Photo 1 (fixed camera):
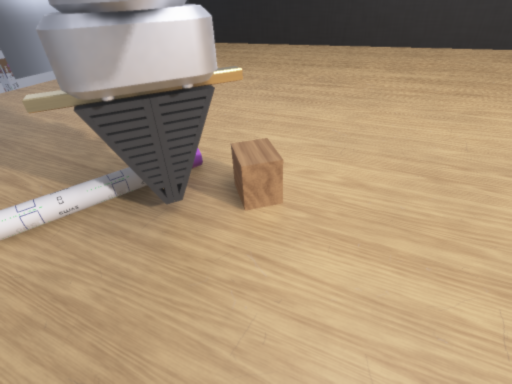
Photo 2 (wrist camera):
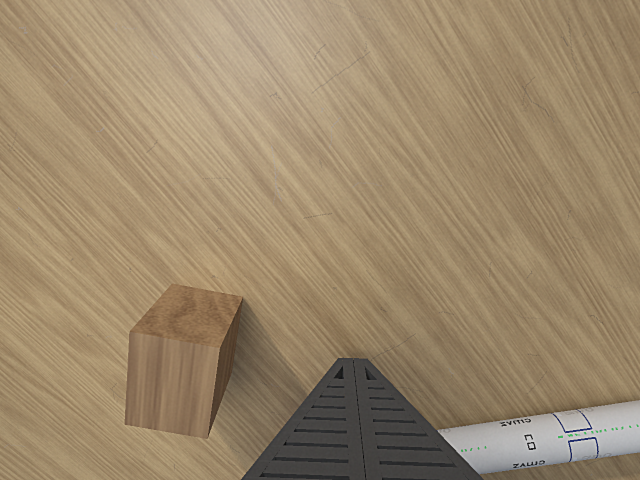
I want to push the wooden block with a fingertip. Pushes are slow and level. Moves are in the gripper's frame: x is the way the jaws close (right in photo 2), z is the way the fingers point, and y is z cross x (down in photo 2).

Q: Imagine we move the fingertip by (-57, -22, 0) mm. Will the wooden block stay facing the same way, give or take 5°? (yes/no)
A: no

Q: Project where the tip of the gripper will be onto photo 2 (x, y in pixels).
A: (182, 309)

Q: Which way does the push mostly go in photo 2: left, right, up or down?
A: left

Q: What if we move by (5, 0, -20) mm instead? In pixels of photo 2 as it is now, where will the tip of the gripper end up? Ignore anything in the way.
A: (371, 414)

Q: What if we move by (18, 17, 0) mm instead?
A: (401, 415)

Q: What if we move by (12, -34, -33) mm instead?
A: (415, 339)
